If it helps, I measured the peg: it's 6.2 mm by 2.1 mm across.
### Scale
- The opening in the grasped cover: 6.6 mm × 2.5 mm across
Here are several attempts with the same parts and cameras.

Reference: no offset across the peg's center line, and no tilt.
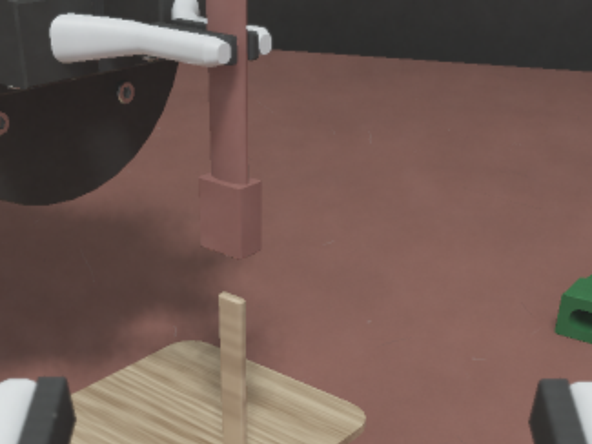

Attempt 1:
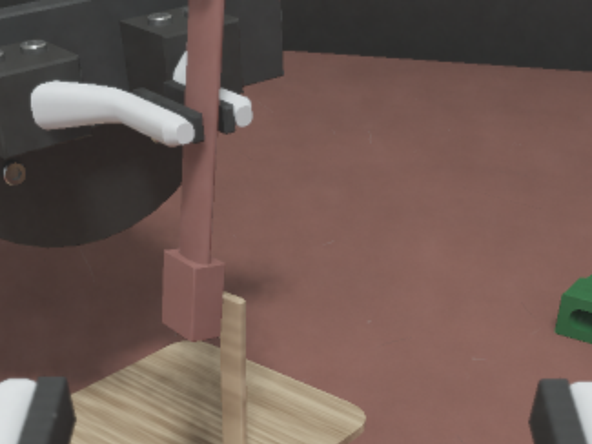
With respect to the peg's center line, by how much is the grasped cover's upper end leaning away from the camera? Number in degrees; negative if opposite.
5
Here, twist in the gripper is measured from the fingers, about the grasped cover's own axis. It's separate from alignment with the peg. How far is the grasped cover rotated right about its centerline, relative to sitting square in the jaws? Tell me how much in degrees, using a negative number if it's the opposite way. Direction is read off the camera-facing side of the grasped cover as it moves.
0
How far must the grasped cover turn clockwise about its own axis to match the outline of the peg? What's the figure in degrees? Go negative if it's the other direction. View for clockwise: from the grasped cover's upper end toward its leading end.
-14
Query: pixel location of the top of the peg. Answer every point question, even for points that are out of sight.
[231, 295]
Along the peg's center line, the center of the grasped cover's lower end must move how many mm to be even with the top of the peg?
1.8 mm
